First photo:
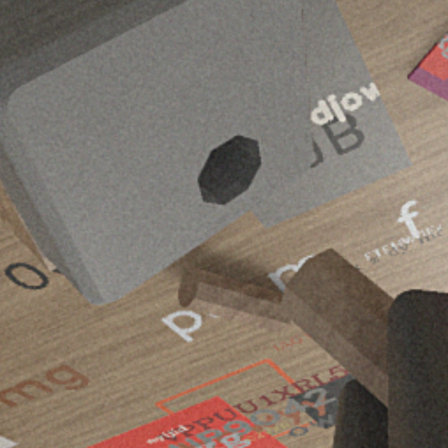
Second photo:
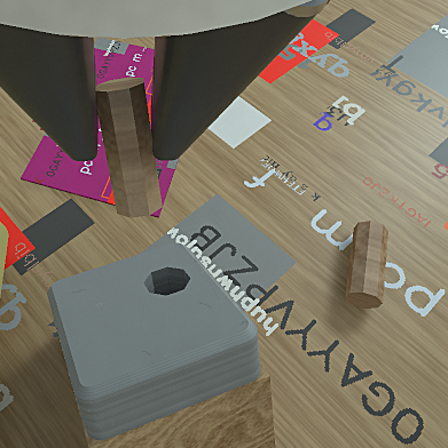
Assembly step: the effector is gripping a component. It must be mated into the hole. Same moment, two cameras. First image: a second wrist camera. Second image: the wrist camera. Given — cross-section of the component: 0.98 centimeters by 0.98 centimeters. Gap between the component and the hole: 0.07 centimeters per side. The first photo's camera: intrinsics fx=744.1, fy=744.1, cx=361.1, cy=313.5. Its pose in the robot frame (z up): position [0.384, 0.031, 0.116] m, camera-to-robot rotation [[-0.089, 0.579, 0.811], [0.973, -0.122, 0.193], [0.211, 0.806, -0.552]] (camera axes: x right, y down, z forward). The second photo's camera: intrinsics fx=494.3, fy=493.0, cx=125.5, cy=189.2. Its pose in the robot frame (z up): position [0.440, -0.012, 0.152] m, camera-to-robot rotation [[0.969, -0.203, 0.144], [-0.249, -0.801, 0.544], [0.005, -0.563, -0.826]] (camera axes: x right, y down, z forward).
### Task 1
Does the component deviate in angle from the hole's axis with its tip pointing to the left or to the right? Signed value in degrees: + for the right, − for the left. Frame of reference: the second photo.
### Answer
-1.0
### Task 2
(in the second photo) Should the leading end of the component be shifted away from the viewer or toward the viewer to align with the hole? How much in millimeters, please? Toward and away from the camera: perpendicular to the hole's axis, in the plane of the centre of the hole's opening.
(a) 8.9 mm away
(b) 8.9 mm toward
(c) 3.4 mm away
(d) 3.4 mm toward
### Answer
a
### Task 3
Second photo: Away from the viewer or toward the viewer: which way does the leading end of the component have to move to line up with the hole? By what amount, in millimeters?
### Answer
Away, 8.9 mm
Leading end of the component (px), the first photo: (312,283)
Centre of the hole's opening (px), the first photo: (230,171)
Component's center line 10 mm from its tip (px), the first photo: (368,331)
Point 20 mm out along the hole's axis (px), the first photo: (321,245)
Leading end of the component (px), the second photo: (139,206)
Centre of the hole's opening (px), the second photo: (166,280)
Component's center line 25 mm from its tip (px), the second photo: (120,94)
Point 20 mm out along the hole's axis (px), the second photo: (155,213)
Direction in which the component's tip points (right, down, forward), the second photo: [0.16, 0.90, 0.41]
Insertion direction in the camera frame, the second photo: [0.18, 0.89, 0.42]
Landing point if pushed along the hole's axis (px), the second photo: (158,304)
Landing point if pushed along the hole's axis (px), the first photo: (180,171)
